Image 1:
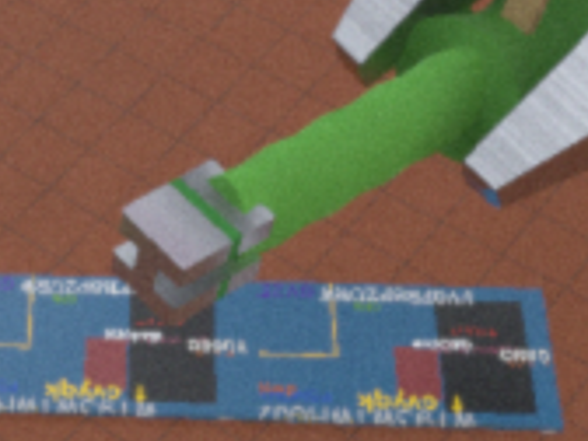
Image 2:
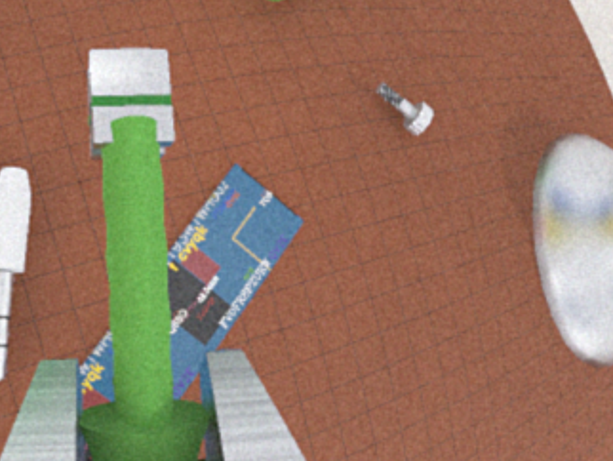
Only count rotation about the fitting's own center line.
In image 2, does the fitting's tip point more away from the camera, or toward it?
Away
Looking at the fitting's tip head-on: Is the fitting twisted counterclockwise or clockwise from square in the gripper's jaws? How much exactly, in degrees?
5.4° counterclockwise
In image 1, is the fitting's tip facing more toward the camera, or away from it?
Toward
